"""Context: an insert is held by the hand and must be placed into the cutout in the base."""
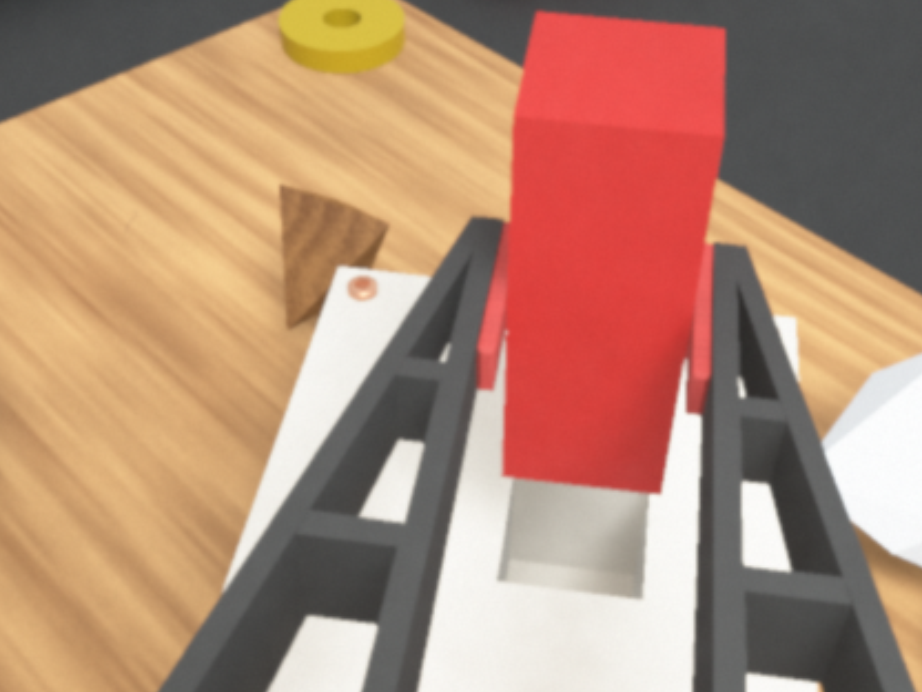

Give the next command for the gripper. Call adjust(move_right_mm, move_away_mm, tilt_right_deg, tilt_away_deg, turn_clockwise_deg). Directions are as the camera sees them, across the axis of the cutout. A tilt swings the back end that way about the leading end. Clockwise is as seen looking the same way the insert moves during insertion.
adjust(0.0, 0.0, 1, 0, 0)
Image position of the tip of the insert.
(587, 426)
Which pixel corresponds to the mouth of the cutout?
(576, 531)
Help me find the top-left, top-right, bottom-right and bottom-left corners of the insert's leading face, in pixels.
(521, 363), (667, 380), (661, 495), (501, 476)
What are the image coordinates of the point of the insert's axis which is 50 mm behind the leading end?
(621, 100)
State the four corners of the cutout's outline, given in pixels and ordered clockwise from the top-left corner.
(514, 468), (650, 484), (643, 600), (495, 581)
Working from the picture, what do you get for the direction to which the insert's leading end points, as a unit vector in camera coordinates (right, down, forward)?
[-0.03, 0.73, 0.68]
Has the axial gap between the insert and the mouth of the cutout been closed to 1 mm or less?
No
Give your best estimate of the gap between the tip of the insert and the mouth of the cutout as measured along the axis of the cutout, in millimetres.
22 mm
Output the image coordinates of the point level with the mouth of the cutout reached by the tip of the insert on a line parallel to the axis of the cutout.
(575, 531)
